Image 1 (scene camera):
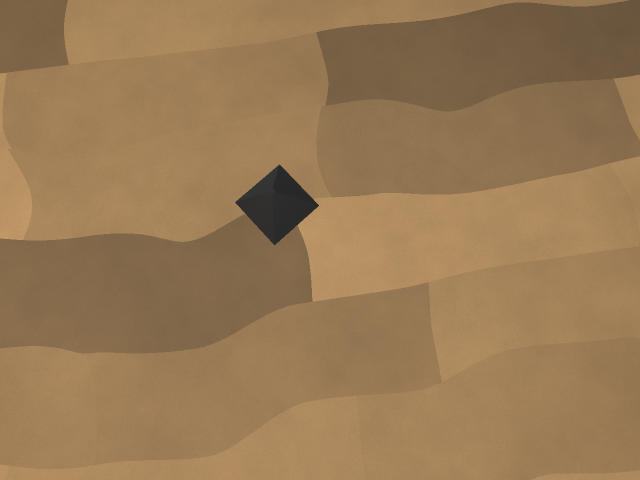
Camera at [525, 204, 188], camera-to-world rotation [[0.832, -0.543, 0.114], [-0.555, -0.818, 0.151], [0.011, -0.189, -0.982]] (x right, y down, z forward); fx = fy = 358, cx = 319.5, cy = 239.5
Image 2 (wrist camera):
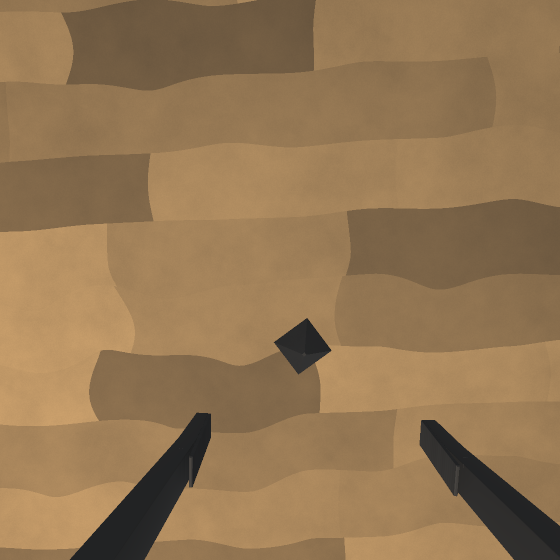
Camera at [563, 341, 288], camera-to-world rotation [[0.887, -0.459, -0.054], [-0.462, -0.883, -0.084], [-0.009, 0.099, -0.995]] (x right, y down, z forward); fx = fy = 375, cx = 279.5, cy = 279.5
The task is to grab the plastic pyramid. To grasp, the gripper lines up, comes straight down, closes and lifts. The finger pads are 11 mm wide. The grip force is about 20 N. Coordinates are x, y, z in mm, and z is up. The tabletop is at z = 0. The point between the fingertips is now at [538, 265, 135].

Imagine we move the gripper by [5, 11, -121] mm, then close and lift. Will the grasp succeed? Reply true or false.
false

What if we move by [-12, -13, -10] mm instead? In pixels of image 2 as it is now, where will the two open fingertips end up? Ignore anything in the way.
[206, 450] and [401, 456]

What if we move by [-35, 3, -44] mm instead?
[168, 410] and [330, 415]

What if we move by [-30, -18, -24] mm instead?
[185, 459] and [364, 465]

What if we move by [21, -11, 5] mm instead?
[265, 431] and [481, 438]
